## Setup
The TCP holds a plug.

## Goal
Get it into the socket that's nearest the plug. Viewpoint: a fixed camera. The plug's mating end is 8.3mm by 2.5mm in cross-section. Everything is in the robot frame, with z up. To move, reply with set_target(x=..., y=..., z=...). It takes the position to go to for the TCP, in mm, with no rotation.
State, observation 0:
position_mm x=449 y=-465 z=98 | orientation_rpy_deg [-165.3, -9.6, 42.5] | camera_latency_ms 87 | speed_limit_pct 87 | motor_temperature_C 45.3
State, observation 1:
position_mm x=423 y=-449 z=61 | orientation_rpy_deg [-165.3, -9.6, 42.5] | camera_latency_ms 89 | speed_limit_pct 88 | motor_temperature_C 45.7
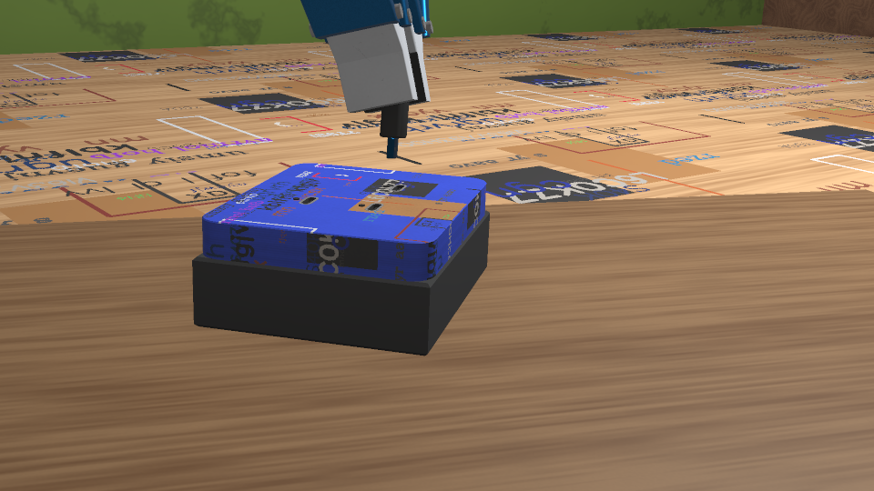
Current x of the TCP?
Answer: 423 mm

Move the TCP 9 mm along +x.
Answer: set_target(x=432, y=-449, z=61)

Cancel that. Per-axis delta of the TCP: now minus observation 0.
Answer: x=-26 y=16 z=-37
